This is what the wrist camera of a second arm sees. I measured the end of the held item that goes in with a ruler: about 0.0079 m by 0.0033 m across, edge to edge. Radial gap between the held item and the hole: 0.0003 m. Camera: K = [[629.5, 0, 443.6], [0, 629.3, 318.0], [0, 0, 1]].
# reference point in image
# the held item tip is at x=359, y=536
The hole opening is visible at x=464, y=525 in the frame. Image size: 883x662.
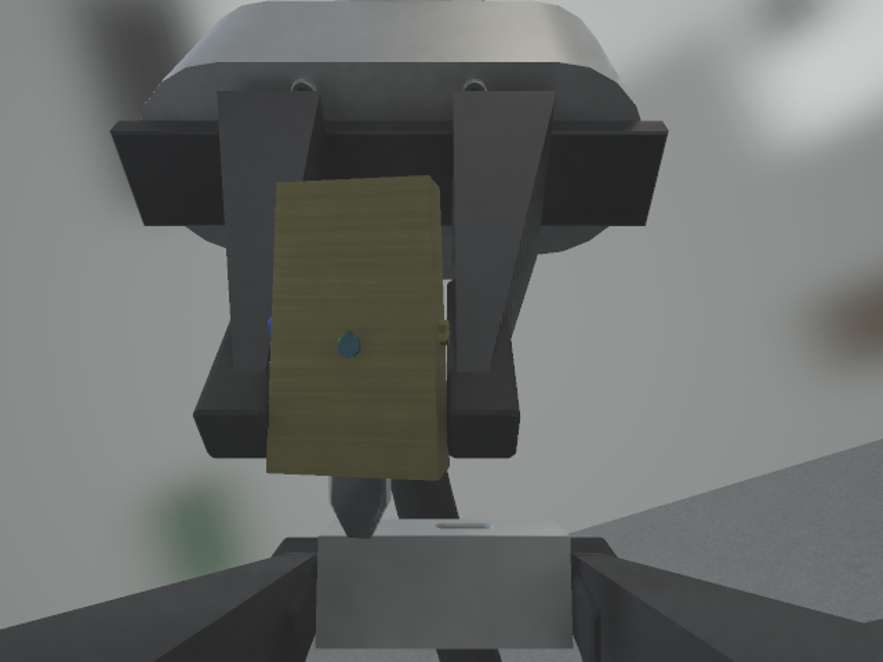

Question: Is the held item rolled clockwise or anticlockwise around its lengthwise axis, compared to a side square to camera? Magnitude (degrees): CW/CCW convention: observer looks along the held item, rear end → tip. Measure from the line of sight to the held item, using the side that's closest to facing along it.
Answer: Clockwise, 18°

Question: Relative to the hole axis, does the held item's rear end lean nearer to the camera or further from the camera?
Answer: Nearer

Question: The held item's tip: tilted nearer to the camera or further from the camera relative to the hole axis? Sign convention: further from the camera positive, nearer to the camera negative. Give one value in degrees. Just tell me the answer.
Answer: 7

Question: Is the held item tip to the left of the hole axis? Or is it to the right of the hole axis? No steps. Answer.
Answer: Left

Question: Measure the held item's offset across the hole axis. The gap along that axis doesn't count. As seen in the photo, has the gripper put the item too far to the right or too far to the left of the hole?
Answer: It has put it too far to the left.

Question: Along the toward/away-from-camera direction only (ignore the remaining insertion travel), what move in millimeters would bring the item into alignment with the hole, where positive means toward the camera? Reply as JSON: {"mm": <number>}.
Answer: {"mm": -18.9}

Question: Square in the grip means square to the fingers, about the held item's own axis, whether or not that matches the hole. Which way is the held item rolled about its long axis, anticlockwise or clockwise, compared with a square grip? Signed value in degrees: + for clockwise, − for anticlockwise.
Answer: 11

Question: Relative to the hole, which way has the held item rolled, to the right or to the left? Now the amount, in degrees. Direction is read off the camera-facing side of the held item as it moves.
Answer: Left, 11°

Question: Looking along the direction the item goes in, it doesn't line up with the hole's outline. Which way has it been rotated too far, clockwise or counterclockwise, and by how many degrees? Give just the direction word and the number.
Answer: clockwise 11

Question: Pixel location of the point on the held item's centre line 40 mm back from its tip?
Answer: x=359, y=229

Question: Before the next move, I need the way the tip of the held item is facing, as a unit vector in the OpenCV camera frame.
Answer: [0.00, 1.00, -0.01]

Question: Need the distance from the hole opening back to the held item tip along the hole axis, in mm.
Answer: 2.3 mm

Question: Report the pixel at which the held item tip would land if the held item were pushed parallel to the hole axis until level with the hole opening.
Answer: x=359, y=554

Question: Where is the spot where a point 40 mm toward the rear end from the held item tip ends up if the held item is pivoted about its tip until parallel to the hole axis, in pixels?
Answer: x=365, y=237
